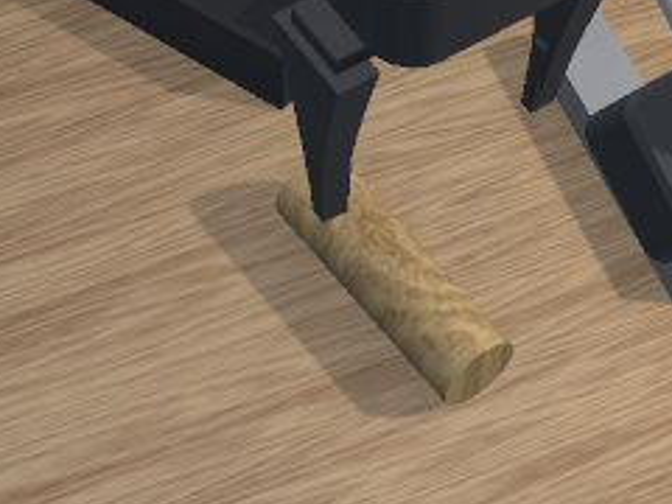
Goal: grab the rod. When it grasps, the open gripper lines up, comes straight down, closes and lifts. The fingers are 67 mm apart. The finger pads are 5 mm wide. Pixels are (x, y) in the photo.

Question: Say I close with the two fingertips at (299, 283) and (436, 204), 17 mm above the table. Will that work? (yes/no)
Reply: yes
